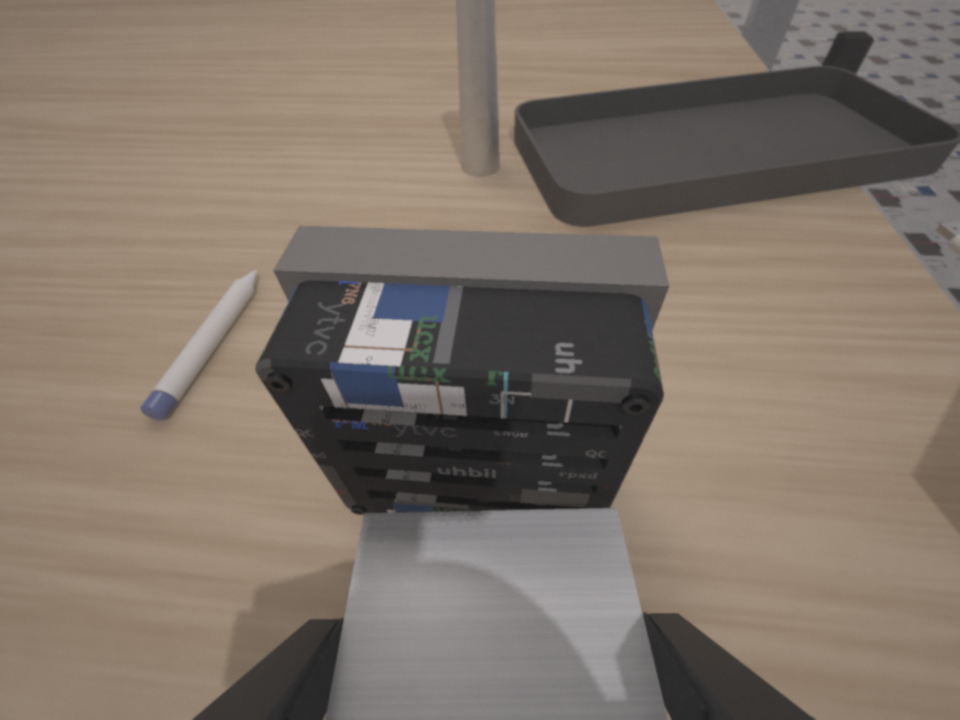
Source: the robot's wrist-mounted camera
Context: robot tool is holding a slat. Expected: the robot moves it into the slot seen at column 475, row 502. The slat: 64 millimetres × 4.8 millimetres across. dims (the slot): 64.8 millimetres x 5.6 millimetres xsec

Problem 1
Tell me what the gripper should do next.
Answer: Tilt the slat's tail end 5.8 degrees left and 7.2 degrees away from the camera, pivoting on its leading end. Move the slat 4 mm left and 14 mm away from the camera. Then guide it straight in.
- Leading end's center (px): [490, 514]
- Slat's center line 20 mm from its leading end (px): [492, 598]
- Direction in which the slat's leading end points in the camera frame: [-0.01, -0.69, 0.72]
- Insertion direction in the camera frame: [0.10, -0.77, 0.63]
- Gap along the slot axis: 8 mm
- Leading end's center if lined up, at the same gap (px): [472, 531]
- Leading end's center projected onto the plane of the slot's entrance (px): [492, 484]
